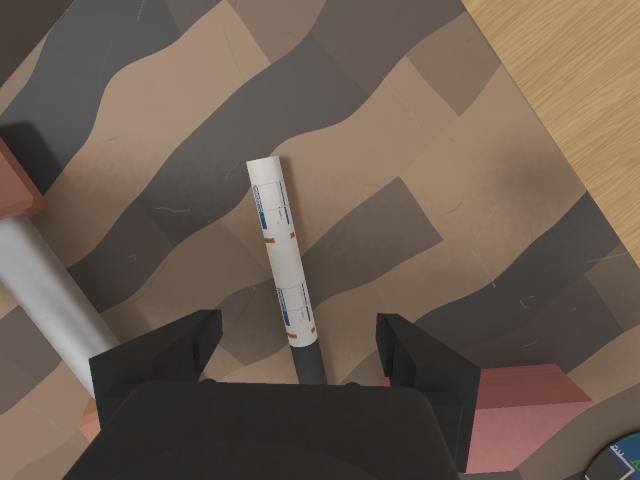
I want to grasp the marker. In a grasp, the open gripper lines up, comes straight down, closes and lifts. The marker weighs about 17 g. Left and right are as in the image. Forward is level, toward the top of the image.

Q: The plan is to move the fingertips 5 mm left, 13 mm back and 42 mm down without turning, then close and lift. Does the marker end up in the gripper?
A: No

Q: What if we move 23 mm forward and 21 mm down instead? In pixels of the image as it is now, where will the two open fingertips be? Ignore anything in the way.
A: [232, 252] and [371, 255]
